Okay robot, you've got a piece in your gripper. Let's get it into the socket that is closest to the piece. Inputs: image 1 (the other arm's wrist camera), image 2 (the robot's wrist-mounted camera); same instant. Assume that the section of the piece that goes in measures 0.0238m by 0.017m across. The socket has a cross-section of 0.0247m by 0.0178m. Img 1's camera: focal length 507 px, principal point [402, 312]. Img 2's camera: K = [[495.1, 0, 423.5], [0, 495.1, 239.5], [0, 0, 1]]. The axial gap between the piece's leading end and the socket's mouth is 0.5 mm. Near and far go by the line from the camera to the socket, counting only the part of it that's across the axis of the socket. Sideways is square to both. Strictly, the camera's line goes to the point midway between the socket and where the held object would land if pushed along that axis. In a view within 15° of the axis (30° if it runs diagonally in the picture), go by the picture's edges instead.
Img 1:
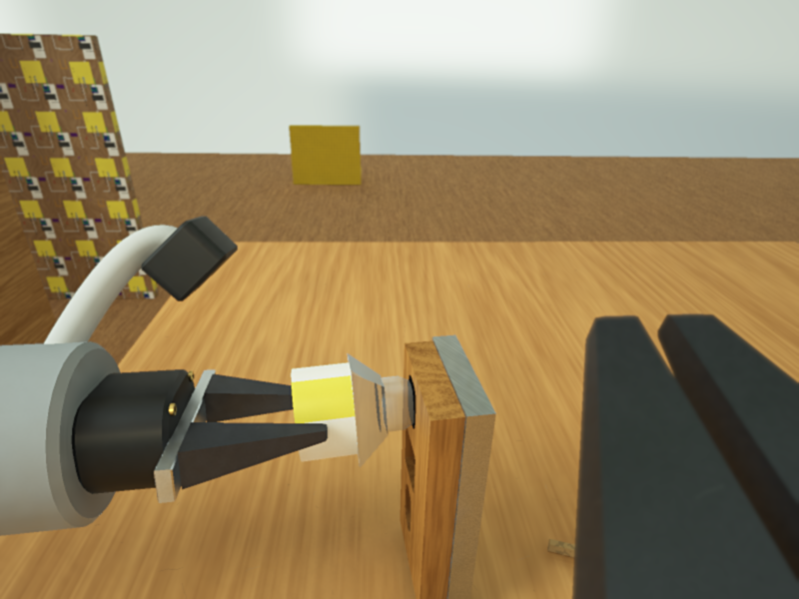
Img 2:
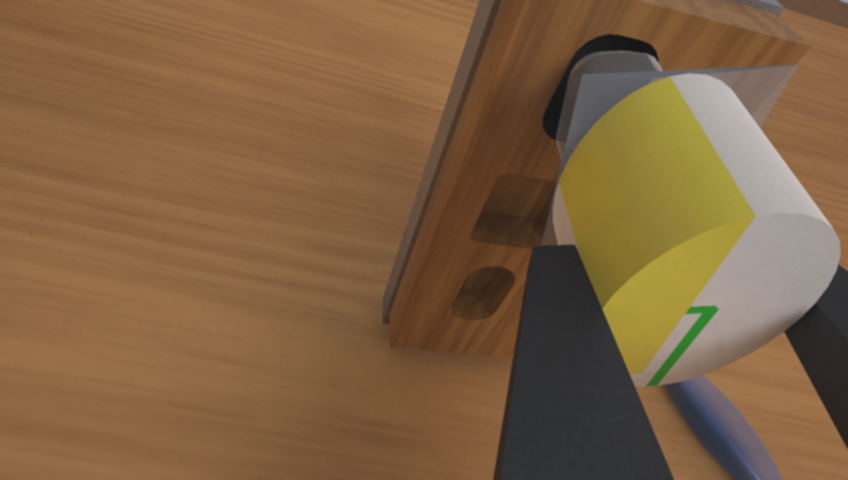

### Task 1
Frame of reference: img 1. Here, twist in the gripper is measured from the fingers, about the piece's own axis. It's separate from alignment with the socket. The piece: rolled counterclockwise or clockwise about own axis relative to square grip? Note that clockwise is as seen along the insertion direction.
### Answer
Counterclockwise
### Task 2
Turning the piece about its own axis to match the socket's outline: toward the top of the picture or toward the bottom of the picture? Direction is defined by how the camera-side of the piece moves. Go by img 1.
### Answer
Down
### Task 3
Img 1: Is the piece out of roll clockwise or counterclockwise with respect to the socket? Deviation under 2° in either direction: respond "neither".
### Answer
Counterclockwise
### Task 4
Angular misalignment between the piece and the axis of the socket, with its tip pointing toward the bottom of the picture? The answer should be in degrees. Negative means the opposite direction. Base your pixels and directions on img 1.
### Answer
-1
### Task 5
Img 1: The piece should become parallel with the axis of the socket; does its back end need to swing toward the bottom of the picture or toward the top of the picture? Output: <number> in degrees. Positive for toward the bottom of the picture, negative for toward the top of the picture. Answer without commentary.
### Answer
-1
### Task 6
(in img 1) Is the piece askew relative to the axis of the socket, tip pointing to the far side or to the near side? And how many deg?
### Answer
Near side, 1°
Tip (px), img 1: [410, 401]
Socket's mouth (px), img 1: [411, 402]
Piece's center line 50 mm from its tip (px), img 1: [301, 415]
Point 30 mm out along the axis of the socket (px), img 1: [346, 408]
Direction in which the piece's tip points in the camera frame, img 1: [0.98, -0.10, 0.14]
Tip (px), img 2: [599, 95]
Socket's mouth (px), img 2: [597, 95]
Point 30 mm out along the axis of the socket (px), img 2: [647, 198]
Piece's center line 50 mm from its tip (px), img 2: [691, 309]
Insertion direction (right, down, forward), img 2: [-0.04, -0.75, 0.66]
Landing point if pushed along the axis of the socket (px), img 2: [598, 93]
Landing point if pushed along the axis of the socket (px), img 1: [411, 401]
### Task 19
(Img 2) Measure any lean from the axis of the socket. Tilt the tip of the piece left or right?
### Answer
Left
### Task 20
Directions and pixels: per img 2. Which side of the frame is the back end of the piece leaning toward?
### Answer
Left
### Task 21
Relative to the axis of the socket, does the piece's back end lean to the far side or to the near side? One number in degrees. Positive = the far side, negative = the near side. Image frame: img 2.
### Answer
+1
